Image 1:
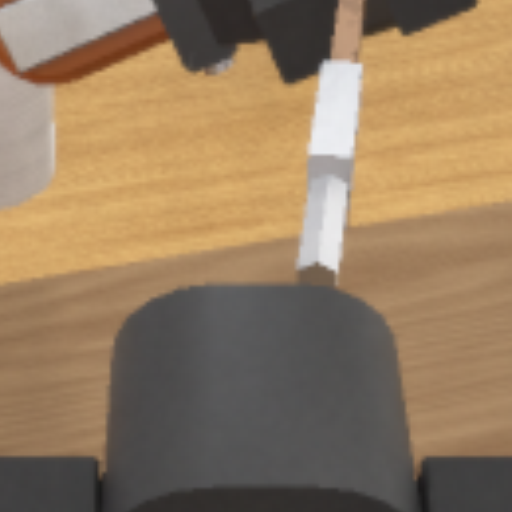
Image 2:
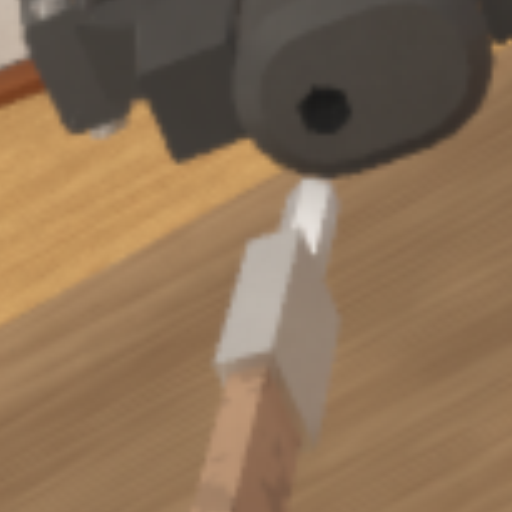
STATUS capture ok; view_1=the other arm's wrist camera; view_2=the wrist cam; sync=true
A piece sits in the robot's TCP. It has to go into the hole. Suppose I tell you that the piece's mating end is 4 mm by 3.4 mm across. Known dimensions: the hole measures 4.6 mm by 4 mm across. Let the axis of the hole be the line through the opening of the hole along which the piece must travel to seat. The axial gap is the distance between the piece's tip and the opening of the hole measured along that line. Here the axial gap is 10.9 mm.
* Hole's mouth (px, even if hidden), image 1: (300, 350)
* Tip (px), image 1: (317, 279)
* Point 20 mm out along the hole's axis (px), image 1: (287, 185)
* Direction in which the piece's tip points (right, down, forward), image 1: [-0.17, 0.62, -0.77]
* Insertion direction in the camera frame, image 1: [-0.02, 0.66, -0.75]
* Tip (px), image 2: (314, 198)
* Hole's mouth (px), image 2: (324, 110)
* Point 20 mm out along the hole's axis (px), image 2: (329, 202)
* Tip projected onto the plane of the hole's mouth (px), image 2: (312, 149)
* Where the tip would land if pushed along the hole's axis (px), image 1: (325, 375)

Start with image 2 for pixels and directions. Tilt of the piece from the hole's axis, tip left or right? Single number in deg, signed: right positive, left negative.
7

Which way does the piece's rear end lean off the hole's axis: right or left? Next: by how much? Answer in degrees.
Left, 7 deg

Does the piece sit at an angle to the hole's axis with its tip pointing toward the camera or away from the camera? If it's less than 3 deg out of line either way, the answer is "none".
Toward

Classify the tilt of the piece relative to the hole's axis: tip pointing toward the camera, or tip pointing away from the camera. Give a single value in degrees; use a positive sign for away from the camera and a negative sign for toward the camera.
-5

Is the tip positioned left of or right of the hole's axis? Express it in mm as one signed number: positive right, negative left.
-1.1

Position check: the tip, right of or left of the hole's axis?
Left
